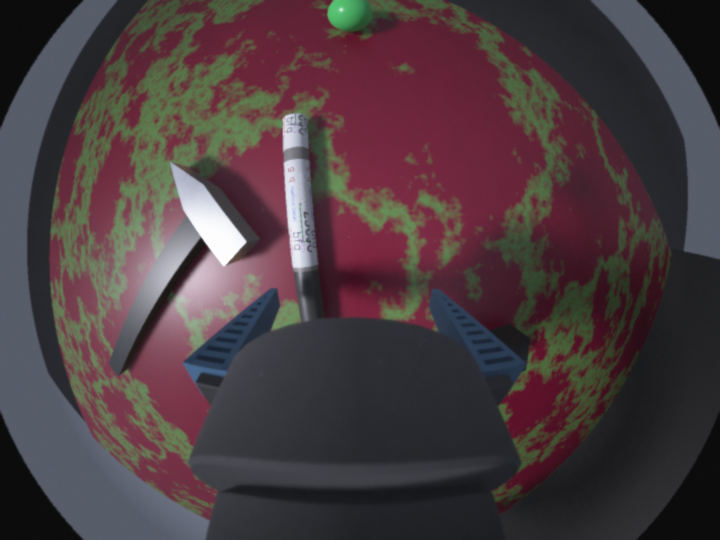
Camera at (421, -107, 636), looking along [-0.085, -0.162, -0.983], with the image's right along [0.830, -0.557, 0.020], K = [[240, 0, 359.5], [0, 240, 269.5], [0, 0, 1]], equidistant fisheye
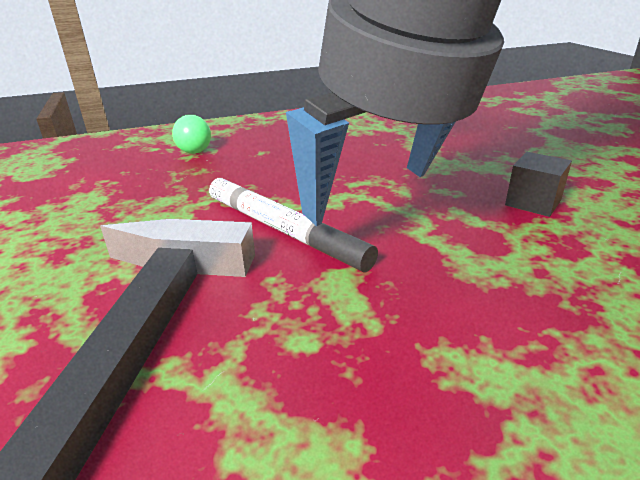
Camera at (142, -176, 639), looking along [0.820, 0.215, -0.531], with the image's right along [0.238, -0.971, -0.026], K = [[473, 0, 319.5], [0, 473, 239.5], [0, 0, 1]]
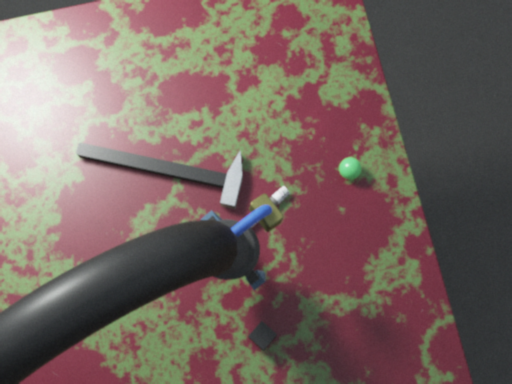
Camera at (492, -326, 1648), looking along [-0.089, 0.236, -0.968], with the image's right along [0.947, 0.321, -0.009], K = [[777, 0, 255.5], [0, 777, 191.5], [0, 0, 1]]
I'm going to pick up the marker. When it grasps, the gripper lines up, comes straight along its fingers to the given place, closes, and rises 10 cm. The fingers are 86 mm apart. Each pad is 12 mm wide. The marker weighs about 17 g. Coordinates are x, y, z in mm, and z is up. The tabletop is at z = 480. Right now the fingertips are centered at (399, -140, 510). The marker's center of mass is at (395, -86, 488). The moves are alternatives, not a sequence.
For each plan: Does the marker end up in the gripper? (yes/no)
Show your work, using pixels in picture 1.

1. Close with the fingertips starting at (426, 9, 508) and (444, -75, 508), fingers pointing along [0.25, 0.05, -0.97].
Open fingertips: (258, 77) and (356, 154)
Their height above the table: 28 mm
Way in: clear.
Between the pads: nothing. They close 10 mm short of it.
Answer: no

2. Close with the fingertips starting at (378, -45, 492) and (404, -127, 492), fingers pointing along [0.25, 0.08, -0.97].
Open fingertips: (245, 185) and (349, 268)
Their height above the table: 12 mm
Way in: clear.
The fingers overlap it by 6 mm from their tips.
They meet a corner or a slope.
That's too steep for friction to hold.
Answer: no

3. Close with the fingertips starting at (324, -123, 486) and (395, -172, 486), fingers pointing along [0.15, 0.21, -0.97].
Open fingertips: (255, 324) and (376, 328)
Their height above the table: 6 mm
Way in: clear.
The fingers overlap it by 10 mm from their tips.
Width at the pads: 16 mm
Once gripped, the pads press on it head-on.
Weight: about 17 g
Center of mass: (300, 222)
The pads can hold that.
Answer: yes

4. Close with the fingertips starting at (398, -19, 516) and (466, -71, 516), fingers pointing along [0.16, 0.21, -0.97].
Open fingertips: (233, 126) and (388, 123)
Their height above the table: 36 mm
Way in: clear.
Between the pads: nothing. They close 19 mm short of it.
Answer: no
